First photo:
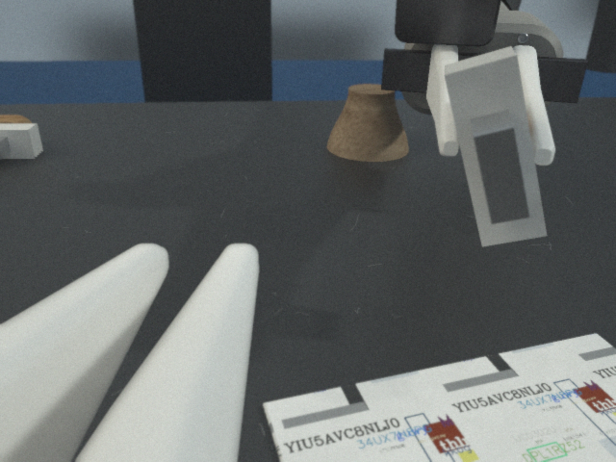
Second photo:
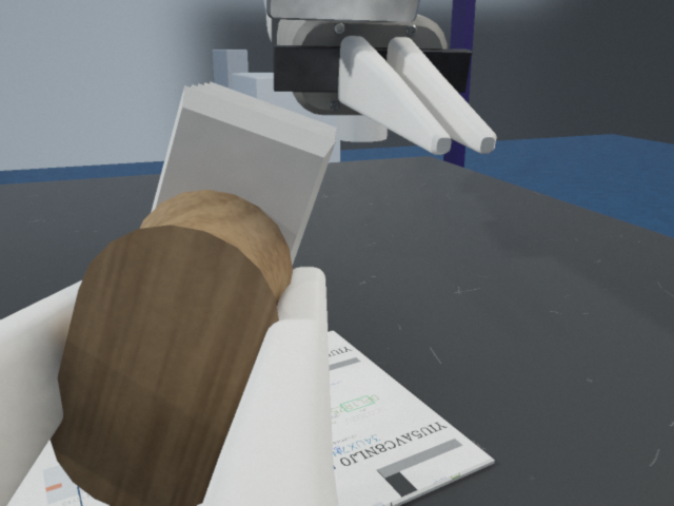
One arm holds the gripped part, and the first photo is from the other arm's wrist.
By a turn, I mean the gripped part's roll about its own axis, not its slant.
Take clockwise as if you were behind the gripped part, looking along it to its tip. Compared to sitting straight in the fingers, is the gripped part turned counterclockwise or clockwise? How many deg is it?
Clockwise, 20 degrees
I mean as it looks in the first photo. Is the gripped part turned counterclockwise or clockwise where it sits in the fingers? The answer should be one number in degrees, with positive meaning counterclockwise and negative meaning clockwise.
20
